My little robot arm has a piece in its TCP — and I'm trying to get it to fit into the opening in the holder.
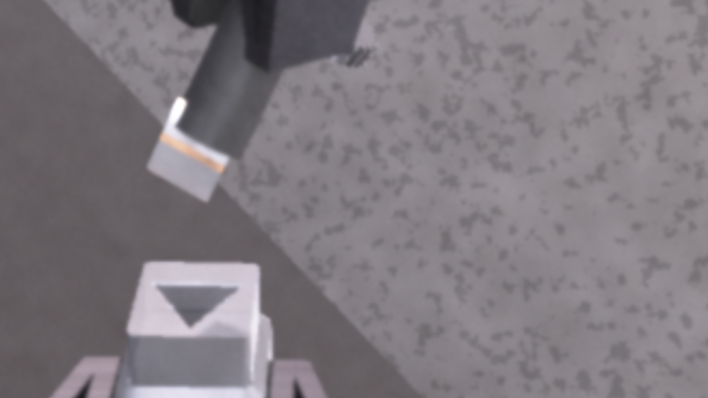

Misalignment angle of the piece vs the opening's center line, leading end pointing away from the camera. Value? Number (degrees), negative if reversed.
-15
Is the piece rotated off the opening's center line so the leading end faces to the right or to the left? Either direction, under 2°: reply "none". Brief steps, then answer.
Leading end at (185, 185)
10 mm back along its center line: (223, 104)
If it were straight, that would be at (183, 103)
The difference has a component of 40.5 px to the right
At about 9.14 px/mm, that's 40.5 / 9.14 = 4.4 mm
Its tail end leans asin(4.4 / 10) = 26° that way, so its leading end points to the left
Answer: left
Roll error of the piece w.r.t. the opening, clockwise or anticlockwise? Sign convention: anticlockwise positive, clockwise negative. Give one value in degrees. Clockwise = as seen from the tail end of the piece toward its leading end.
36
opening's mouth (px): (195, 297)
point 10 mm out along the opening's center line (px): (193, 220)
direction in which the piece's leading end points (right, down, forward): [-0.43, 0.90, 0.04]
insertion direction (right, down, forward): [-0.02, 0.94, 0.35]
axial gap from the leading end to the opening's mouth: 13.9 mm
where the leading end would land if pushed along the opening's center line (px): (187, 292)
